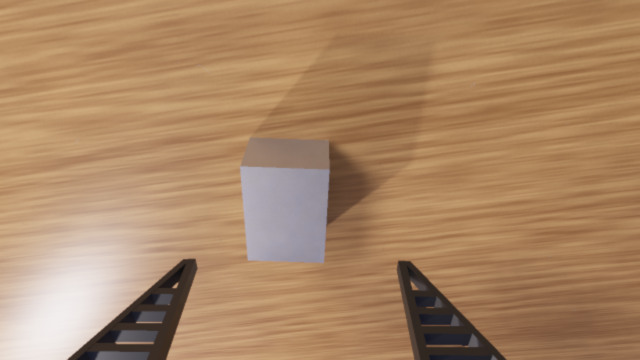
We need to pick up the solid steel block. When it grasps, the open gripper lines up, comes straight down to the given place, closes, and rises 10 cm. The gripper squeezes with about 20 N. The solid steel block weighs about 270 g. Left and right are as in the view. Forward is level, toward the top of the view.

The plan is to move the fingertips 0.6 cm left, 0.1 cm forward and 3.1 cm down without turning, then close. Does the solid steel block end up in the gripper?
Yes.

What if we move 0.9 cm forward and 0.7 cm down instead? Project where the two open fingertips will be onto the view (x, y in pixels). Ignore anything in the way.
(197, 231) and (397, 232)

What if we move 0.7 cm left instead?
(175, 262) and (376, 264)

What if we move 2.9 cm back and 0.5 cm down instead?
(212, 308) and (387, 310)
